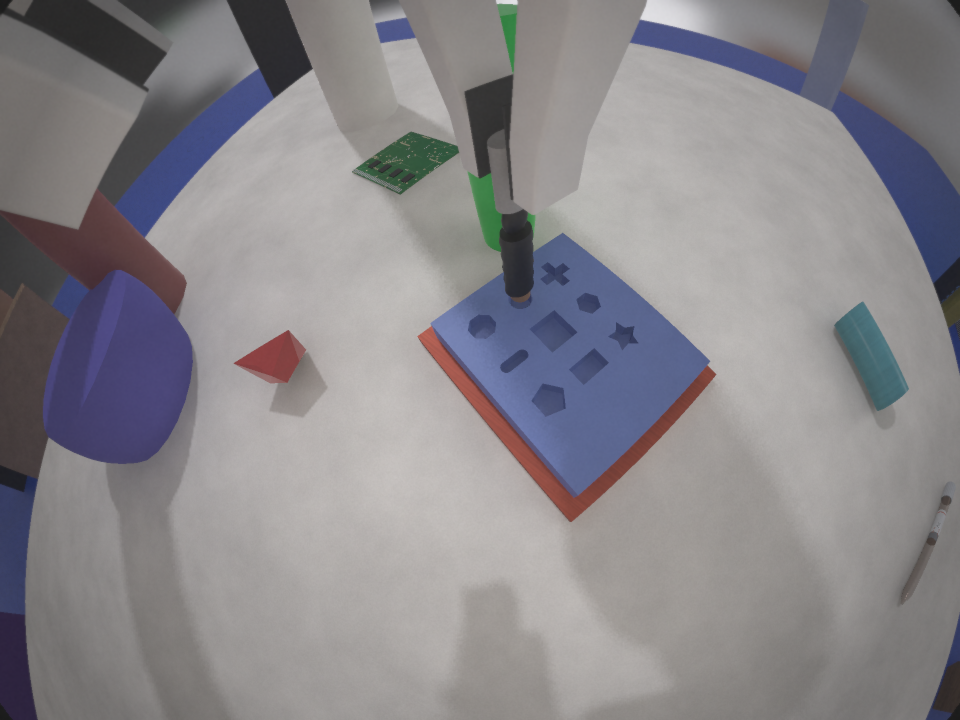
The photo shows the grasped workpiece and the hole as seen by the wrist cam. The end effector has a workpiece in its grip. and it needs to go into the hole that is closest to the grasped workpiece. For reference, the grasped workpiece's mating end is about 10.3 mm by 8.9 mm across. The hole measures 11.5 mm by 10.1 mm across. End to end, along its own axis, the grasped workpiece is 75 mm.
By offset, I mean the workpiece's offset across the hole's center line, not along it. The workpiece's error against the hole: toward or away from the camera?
Toward

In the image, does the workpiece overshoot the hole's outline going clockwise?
No.

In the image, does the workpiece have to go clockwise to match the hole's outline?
Yes.

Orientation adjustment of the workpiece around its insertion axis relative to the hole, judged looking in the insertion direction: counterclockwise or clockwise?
clockwise
